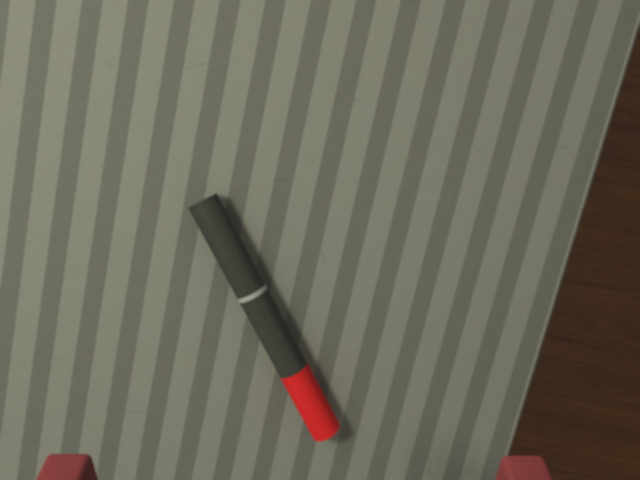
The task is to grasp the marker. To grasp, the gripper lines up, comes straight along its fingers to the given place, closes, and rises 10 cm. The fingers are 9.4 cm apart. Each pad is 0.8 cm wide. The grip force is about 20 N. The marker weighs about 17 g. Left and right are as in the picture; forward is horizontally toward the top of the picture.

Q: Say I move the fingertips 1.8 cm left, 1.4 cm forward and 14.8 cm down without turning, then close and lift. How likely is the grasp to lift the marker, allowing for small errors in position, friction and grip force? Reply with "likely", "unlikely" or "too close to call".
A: unlikely

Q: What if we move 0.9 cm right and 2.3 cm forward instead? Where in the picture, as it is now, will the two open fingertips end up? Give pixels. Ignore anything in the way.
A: (129, 374) and (542, 378)

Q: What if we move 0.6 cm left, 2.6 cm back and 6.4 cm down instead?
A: (152, 429) and (414, 430)

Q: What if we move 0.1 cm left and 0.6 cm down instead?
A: (101, 455) and (485, 456)

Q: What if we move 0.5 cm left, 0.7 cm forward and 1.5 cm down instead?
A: (94, 410) and (458, 412)
